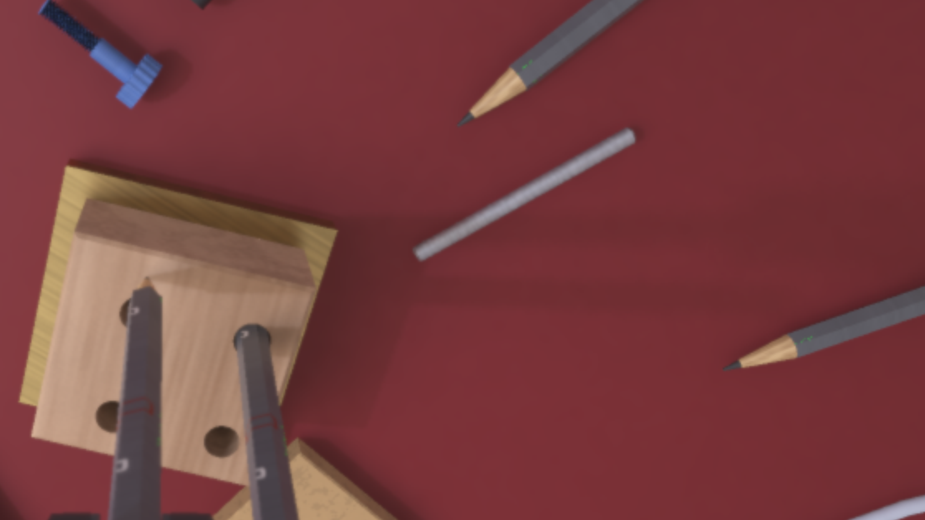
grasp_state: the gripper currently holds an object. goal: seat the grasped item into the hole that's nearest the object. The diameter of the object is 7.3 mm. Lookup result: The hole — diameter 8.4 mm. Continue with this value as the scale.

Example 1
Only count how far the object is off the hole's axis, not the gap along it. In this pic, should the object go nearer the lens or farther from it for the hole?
Farther
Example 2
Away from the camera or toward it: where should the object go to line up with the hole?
Away from it
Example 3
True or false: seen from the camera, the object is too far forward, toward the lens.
True
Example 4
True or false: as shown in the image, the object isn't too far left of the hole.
True
